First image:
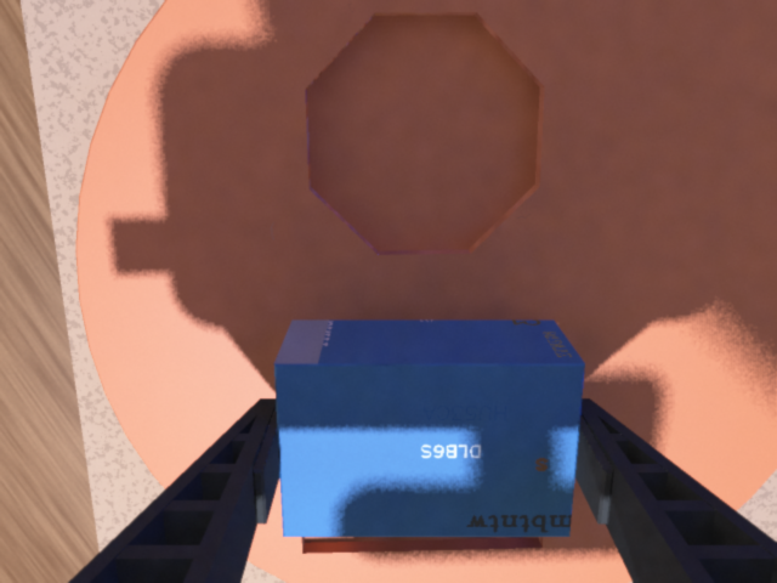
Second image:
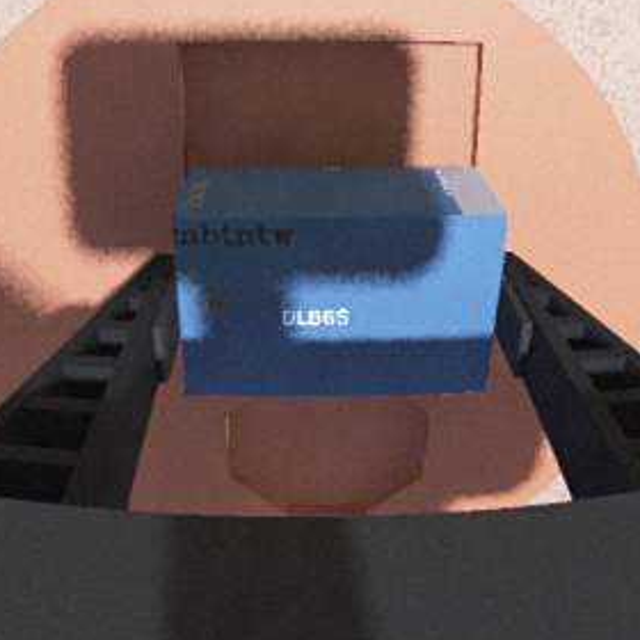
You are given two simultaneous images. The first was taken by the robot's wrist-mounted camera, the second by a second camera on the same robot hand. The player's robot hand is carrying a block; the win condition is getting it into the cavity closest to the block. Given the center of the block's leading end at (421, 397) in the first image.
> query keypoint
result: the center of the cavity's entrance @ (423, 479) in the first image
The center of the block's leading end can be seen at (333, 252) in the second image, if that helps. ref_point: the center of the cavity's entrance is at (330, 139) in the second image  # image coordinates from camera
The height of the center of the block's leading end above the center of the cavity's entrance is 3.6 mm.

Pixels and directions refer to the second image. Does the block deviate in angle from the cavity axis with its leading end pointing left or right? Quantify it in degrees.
1° left
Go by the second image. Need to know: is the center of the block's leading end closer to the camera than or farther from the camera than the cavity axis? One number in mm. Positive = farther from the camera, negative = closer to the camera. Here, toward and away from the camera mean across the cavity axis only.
22.4
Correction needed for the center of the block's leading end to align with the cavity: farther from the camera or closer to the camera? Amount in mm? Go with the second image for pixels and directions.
22.4 mm closer
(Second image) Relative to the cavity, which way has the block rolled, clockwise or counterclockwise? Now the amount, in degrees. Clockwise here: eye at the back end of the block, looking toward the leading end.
1° clockwise
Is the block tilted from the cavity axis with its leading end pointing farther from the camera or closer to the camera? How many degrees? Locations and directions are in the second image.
1° farther
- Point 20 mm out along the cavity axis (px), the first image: (430, 532)
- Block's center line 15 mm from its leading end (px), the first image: (425, 430)
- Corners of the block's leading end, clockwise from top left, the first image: (292, 319), (553, 319), (542, 469), (298, 469)
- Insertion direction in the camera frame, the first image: [-0.02, -0.27, 0.96]
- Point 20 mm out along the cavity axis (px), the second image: (332, 176)
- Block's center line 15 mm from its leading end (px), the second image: (337, 287)
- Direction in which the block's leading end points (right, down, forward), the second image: [0.00, -0.29, 0.96]
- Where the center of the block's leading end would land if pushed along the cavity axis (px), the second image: (333, 244)
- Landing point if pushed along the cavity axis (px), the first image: (420, 390)
